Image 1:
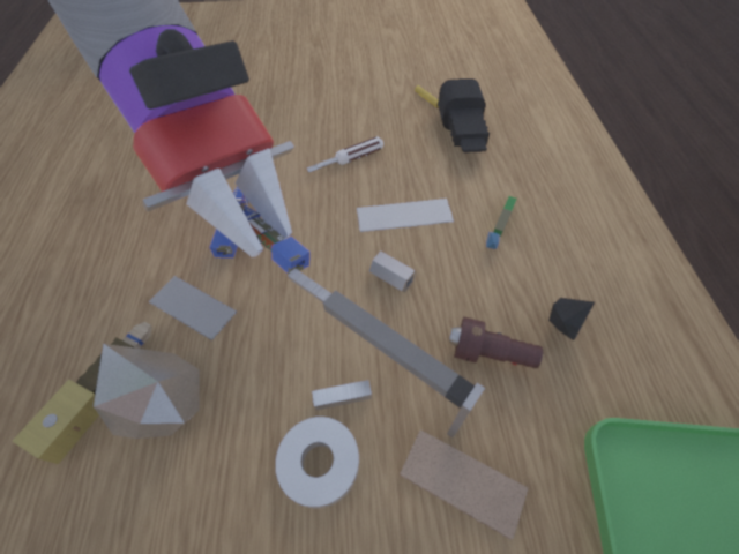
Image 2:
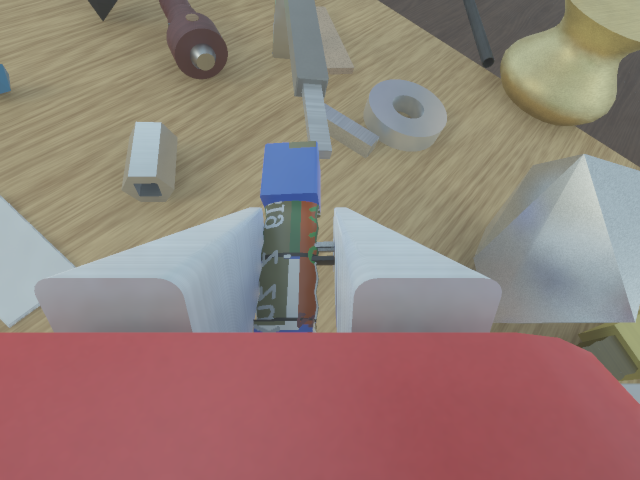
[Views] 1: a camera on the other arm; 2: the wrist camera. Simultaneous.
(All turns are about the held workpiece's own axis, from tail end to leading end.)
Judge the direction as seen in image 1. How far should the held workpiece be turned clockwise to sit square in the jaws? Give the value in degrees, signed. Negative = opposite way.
-4.6

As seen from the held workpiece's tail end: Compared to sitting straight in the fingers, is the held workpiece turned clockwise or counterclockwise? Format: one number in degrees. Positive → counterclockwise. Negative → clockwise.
+4.6
